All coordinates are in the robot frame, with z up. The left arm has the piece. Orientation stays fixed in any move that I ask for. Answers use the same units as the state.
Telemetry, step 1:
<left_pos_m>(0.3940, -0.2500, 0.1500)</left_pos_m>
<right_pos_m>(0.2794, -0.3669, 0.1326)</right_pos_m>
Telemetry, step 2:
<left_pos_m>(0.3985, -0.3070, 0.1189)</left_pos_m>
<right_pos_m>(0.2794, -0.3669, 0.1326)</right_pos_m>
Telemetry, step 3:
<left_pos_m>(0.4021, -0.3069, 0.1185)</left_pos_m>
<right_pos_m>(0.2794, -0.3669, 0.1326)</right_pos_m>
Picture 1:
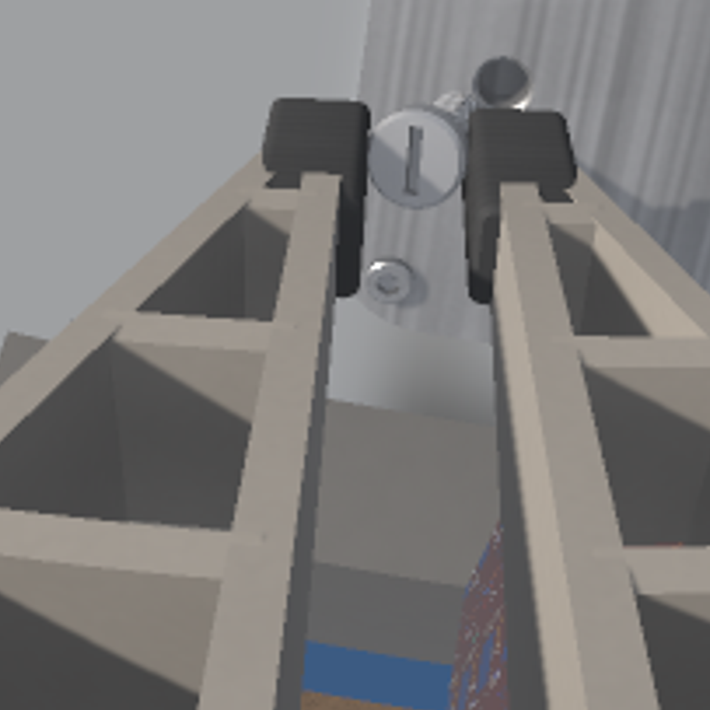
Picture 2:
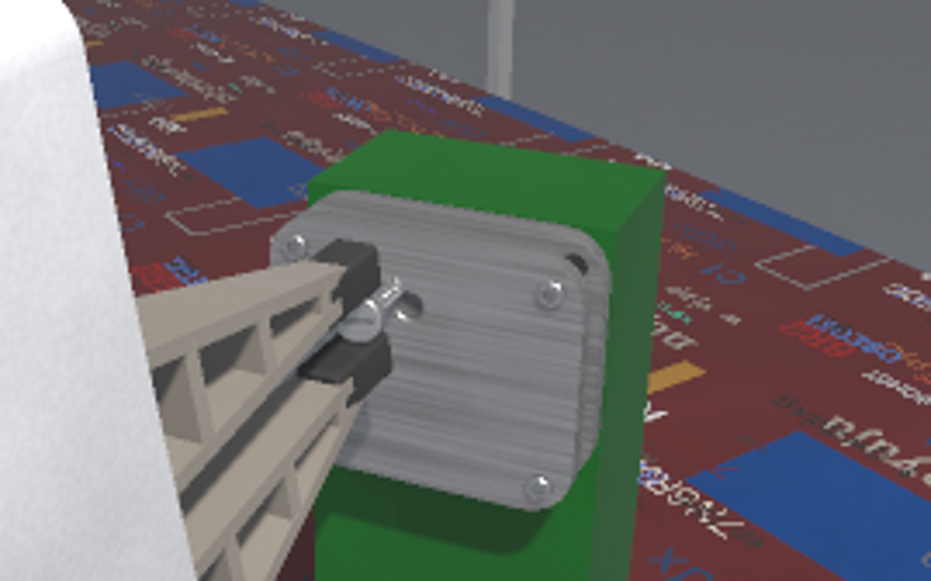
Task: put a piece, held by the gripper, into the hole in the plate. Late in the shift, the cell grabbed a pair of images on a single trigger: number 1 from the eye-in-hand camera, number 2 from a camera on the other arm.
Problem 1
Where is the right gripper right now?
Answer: (0.2794, -0.3669, 0.1326)
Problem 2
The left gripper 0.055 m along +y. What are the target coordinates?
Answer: (0.4021, -0.2519, 0.1185)
